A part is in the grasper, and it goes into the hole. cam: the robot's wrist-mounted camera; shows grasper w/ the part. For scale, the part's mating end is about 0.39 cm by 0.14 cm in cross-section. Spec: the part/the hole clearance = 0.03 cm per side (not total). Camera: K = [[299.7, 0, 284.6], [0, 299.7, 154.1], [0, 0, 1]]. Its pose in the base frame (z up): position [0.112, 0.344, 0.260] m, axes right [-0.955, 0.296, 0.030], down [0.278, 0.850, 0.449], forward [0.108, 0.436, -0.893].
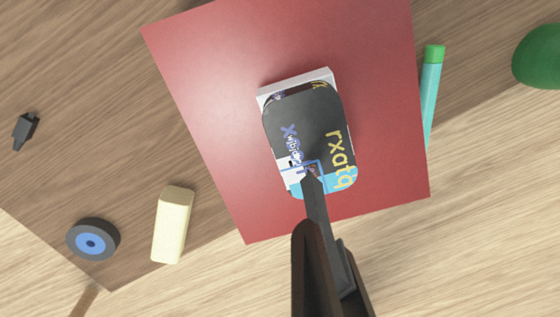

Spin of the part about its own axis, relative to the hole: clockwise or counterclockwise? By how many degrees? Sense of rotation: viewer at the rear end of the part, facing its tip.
Hard to tell from this view: somewhere between 7 degrees counterclockwise and 44 degrees counterclockwise. A closer look or another angle would help.
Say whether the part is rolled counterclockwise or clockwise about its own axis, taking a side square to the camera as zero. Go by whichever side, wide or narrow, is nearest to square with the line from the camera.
counterclockwise
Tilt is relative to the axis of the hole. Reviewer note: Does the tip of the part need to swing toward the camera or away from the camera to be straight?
The tip needs to swing 2° toward the camera.
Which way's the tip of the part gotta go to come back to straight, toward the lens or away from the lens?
Toward
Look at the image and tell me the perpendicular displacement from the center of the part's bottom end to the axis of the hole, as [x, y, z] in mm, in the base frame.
[8.3, -5.8, 0.0]
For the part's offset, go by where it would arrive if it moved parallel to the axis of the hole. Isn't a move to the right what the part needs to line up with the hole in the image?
No
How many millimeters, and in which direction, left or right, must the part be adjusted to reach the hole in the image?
9.1 mm, left
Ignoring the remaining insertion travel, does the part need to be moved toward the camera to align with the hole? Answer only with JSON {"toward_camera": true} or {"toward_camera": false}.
{"toward_camera": true}
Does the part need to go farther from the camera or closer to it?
Closer to the camera, by 4.5 mm.
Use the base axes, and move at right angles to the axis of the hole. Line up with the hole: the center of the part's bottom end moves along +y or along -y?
-y
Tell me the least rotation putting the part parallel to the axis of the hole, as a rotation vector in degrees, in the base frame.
[-2, 0, 0]
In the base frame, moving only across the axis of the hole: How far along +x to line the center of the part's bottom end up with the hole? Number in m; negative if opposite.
0.0083
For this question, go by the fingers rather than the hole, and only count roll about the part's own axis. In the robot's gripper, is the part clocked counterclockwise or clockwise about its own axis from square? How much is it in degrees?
Unclear from this view: somewhere between 31 degrees clockwise and 6 degrees counterclockwise. A closer look or another angle would help.
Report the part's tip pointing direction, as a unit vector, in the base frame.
[0.00, 0.04, -1.00]
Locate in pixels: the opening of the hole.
[290, 163]
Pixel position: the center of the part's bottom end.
[309, 171]
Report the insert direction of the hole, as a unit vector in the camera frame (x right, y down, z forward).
[-0.03, -0.45, 0.89]
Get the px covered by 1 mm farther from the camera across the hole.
1.6
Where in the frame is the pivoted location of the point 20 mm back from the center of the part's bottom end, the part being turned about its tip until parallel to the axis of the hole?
[313, 192]
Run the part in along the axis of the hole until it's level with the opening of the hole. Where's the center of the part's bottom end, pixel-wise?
[308, 168]
